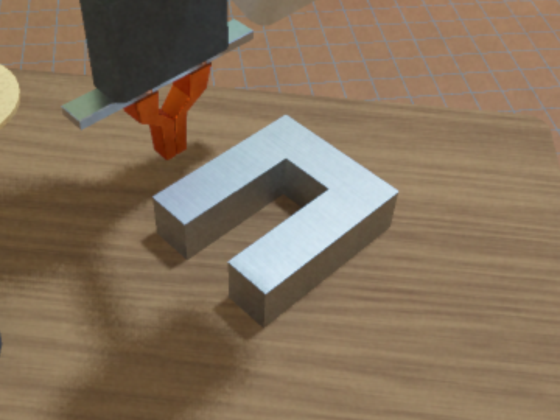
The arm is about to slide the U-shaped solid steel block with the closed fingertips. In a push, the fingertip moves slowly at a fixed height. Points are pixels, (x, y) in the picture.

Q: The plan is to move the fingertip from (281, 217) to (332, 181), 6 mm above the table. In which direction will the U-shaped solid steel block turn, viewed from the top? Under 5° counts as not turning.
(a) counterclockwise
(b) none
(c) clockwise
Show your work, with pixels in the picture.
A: In the picture, it goes mostly right.
The center of mass is at (282, 207). Projected to the push's height, it's at (281, 218).
The push's line passes through the center of mass.
Pushing right, through the center of mass, slides it with almost no turn.
Answer: b
